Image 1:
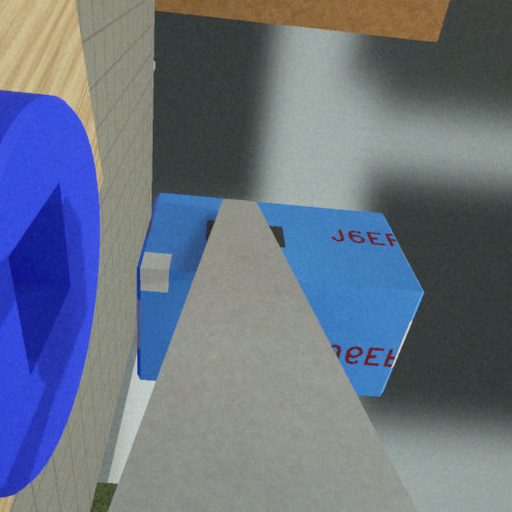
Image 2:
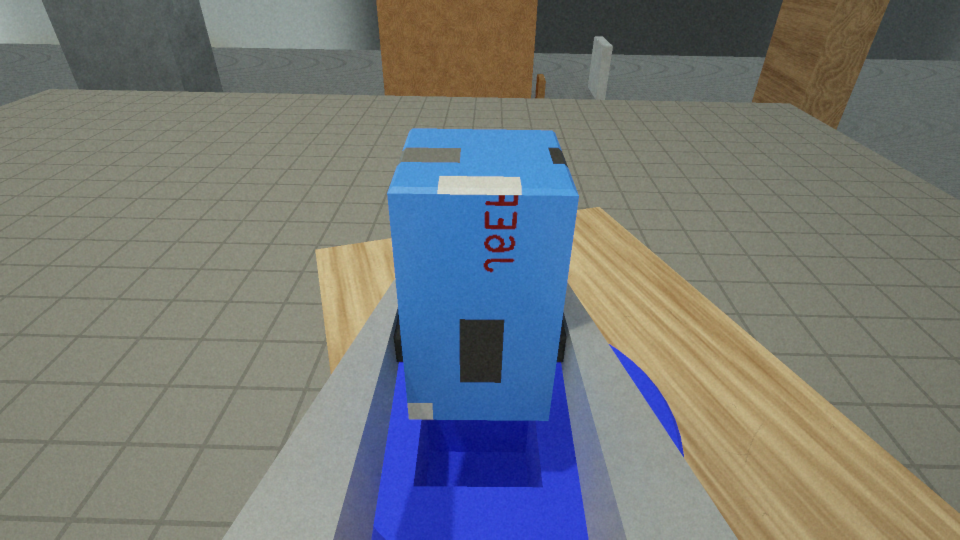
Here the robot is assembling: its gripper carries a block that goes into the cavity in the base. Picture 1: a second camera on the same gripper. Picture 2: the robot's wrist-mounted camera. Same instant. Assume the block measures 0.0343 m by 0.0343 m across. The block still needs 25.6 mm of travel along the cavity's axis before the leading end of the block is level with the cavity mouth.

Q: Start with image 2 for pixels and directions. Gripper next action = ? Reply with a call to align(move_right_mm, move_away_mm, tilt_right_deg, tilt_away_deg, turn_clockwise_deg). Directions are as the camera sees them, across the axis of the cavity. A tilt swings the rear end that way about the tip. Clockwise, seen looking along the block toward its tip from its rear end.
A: align(0.2, -0.1, 0, 0, 0)
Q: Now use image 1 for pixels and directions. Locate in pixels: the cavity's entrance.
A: (45, 275)
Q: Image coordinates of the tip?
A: (147, 282)
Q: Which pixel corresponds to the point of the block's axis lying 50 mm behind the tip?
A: (338, 298)
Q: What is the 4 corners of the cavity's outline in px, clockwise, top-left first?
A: (59, 181), (70, 286), (30, 376), (8, 257)
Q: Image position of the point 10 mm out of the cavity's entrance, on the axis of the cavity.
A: (85, 278)
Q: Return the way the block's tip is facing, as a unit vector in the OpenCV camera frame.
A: [-0.99, -0.09, -0.06]
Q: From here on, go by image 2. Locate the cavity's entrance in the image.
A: (478, 433)
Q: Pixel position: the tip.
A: (478, 372)
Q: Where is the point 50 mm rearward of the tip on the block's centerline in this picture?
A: (481, 208)
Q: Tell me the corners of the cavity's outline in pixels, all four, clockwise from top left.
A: (425, 388), (531, 389), (542, 487), (413, 486)
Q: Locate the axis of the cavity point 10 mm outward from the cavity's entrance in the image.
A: (478, 411)
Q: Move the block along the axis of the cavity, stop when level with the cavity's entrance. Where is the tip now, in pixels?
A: (477, 432)
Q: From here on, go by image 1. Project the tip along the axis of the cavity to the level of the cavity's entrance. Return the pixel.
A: (45, 274)
